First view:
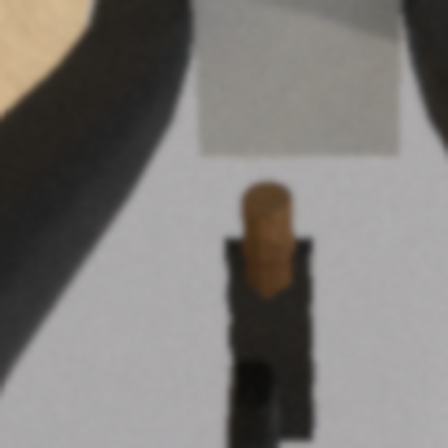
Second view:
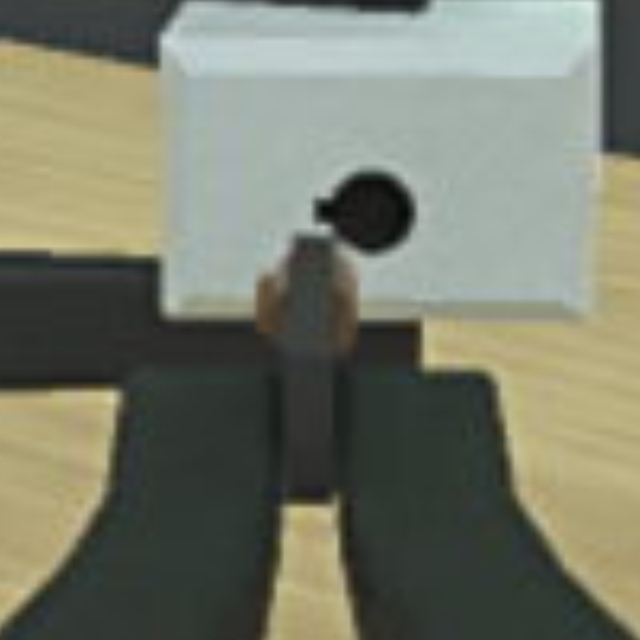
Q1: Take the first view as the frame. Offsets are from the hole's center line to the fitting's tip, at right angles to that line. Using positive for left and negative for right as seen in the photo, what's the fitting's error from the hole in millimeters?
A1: +1.7 mm

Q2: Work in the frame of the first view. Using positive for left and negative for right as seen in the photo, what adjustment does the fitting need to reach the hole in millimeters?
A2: -1.7 mm

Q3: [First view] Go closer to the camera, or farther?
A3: Farther.

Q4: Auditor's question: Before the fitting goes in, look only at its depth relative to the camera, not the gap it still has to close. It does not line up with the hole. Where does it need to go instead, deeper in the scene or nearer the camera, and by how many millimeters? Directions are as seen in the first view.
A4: Deeper in the scene, 2.2 mm

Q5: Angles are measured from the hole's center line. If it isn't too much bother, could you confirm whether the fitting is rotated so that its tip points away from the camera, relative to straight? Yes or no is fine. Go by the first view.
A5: No

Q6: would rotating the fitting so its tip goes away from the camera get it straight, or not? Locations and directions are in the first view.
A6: yes

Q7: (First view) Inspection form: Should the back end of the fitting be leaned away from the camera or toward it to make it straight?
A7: The back end should be leaned 4.3° toward the camera.
